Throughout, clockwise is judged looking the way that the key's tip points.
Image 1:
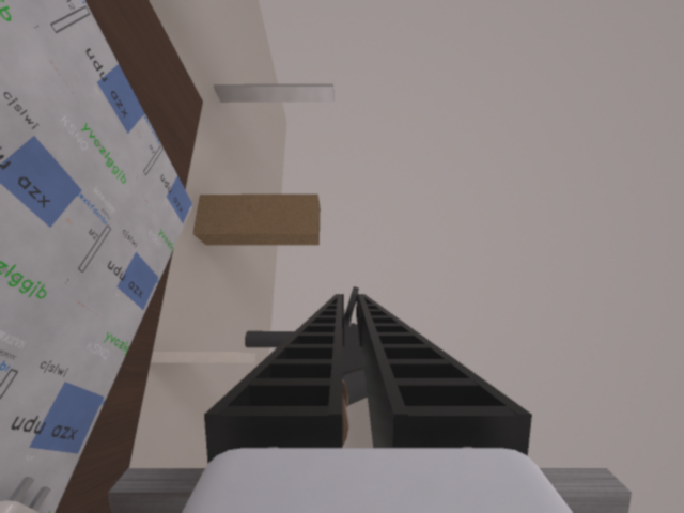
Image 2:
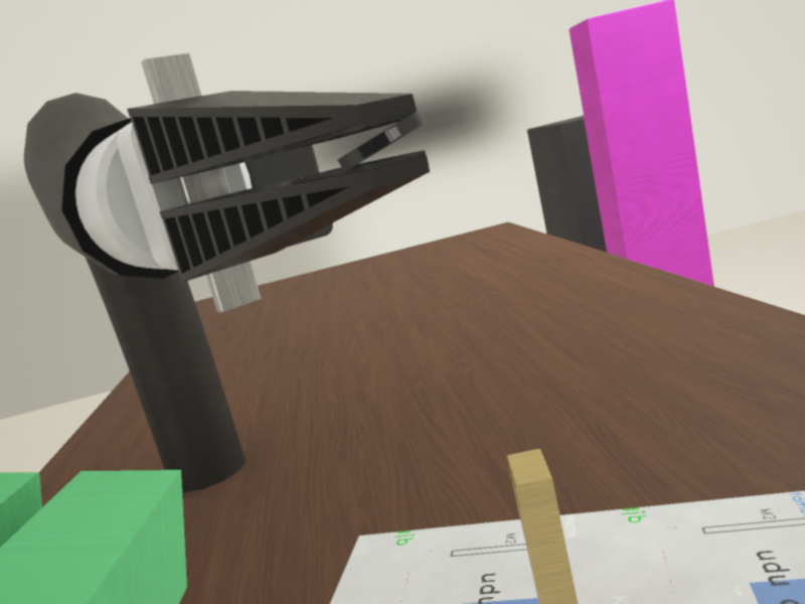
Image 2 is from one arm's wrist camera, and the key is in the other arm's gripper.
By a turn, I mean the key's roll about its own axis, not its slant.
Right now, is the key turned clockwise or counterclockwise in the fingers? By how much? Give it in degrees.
17 degrees clockwise
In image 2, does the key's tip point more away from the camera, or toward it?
toward
